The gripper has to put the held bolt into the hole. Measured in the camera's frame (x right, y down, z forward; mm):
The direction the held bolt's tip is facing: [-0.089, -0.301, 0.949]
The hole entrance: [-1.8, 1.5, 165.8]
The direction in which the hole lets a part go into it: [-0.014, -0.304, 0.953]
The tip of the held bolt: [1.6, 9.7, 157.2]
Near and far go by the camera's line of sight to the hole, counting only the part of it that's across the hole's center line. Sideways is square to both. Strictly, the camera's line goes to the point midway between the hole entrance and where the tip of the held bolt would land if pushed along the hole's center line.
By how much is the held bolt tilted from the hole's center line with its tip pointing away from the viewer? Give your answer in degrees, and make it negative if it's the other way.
0
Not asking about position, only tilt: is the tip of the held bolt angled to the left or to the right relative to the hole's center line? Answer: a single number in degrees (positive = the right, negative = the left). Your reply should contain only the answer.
-4
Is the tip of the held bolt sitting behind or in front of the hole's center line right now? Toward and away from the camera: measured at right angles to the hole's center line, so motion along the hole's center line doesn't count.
behind
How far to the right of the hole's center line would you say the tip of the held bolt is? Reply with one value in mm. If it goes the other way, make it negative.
3.1
